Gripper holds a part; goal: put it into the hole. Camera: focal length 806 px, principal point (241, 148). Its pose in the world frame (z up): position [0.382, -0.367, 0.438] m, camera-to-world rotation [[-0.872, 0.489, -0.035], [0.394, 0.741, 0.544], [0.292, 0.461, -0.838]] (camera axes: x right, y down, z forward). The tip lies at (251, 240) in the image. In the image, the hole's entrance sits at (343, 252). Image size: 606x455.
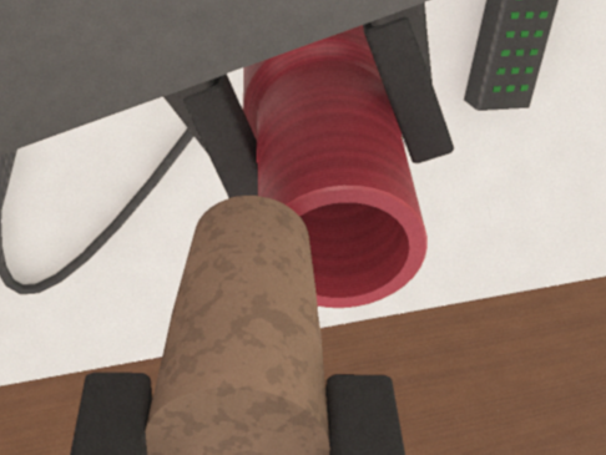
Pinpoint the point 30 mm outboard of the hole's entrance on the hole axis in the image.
(365, 423)
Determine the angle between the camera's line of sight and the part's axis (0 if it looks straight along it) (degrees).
41°
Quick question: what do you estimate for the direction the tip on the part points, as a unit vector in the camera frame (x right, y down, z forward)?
[0.06, -0.57, 0.82]
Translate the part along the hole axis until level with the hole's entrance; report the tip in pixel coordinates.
(251, 228)
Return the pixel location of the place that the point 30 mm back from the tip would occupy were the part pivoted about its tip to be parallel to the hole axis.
(250, 417)
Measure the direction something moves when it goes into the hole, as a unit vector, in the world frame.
[-0.33, 0.00, -0.94]
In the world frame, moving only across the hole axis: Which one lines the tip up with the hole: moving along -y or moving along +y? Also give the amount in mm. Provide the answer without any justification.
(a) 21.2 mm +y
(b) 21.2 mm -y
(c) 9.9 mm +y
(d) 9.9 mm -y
c
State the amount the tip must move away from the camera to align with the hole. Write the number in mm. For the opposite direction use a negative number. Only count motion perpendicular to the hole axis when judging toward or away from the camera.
+6.0
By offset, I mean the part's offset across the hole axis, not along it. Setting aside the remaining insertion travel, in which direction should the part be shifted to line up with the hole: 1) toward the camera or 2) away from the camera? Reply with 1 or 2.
2
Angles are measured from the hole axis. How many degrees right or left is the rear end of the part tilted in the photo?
2° left.
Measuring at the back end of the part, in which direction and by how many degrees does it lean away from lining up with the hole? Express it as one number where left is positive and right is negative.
+2°
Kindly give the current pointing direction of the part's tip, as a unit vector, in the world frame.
[-0.36, 0.05, -0.93]
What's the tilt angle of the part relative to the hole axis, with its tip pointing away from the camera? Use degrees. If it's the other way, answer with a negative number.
+2
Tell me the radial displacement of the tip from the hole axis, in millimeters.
14.9 mm
